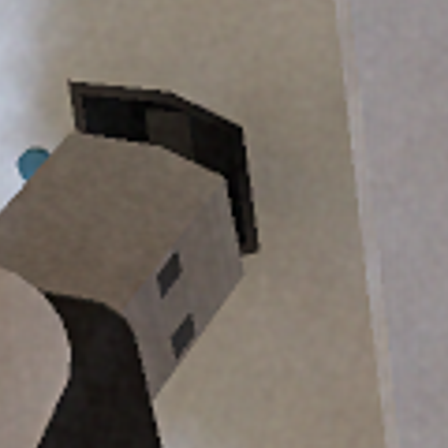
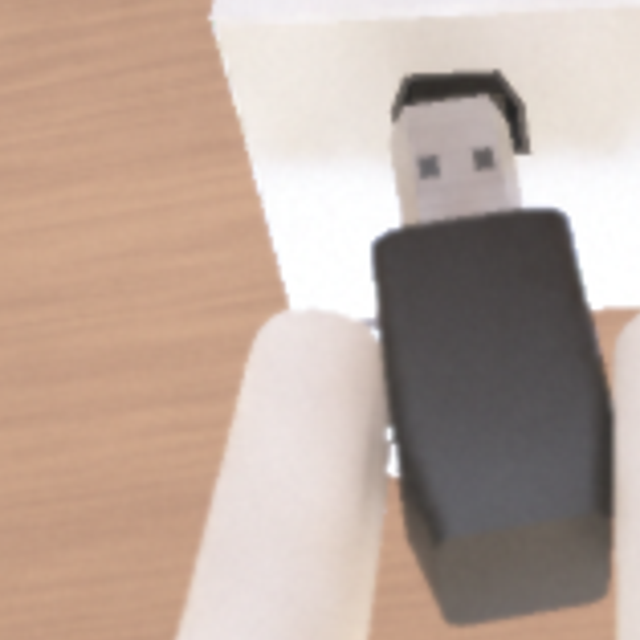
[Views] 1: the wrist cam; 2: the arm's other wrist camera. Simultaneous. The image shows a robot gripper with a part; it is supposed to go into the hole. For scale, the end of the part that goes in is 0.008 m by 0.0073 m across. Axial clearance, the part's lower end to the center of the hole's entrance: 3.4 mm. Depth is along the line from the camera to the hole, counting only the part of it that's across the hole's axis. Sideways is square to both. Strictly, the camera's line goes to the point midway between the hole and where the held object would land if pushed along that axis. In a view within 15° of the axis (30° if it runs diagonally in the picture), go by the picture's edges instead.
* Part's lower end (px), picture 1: (163, 211)
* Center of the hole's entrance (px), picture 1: (166, 180)
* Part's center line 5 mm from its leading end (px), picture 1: (107, 281)
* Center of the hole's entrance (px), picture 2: (458, 115)
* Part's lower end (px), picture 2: (448, 135)
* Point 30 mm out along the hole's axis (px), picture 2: (435, 499)
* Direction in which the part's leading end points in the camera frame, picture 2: [-0.18, -0.67, 0.72]
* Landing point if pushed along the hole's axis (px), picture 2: (450, 98)
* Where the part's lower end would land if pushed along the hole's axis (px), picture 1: (199, 177)
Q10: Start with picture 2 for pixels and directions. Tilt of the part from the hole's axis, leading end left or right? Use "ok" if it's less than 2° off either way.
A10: Left
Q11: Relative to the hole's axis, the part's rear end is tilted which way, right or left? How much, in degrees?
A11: Right, 10°
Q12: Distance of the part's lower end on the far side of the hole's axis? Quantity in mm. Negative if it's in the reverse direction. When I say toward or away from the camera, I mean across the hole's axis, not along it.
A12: -2
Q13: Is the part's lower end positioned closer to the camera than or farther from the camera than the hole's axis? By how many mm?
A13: Closer, 2 mm
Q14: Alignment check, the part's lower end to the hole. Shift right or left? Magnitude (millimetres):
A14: Right, 1 mm
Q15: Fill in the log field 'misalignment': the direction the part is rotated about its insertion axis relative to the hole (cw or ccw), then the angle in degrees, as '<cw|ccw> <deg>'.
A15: cw 3
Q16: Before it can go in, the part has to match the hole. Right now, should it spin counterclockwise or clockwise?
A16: counterclockwise
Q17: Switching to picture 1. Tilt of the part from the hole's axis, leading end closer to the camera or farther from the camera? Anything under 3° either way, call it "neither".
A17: Closer
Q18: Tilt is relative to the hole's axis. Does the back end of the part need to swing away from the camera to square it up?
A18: No
